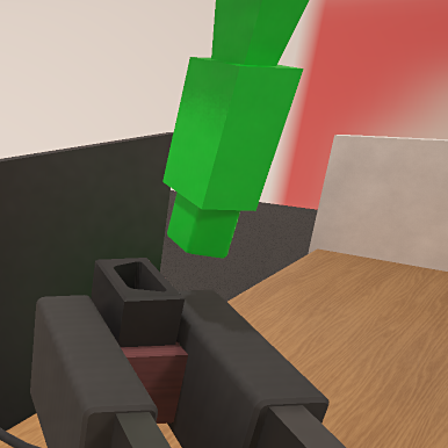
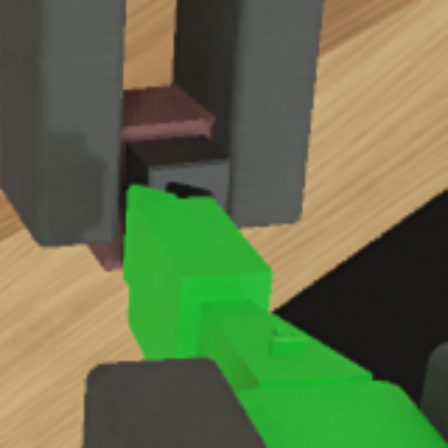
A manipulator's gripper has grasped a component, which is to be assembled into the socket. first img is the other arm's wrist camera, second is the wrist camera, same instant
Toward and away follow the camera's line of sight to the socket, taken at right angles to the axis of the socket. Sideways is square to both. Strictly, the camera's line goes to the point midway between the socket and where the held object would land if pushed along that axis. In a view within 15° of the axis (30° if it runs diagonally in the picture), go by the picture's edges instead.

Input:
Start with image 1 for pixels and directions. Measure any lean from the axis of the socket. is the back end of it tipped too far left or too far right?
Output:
right
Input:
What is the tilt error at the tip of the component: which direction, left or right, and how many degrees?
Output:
Left, 4°
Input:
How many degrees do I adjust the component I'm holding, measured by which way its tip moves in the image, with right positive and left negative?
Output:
4°
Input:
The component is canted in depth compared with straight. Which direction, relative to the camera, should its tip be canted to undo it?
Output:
Away from the camera
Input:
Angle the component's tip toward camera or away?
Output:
away
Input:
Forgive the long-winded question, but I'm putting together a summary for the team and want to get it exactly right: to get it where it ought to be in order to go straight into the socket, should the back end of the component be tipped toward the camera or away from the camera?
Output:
Toward
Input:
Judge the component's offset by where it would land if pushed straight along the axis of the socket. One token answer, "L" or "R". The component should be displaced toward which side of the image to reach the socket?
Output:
L
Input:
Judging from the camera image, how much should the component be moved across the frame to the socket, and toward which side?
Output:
7 mm toward the left
